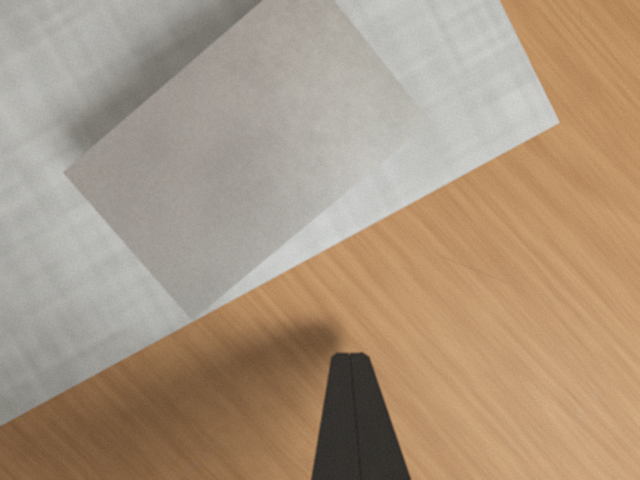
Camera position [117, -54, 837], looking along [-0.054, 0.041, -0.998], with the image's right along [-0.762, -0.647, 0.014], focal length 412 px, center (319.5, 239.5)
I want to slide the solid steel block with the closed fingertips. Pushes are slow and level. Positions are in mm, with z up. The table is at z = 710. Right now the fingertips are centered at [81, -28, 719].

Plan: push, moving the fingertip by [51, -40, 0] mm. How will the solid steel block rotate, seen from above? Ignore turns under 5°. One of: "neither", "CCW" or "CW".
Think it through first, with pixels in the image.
The push goes from [349, 358] to [303, 136].
In the image, it goes mostly up.
The center of mass is at [255, 155].
The push's line passes right of the center of mass.
Pushing up, right of the center of mass, turns it counterclockwise.
Answer: CCW

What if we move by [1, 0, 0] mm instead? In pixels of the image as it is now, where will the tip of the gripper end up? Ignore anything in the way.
[346, 356]

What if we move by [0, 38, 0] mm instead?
[266, 453]
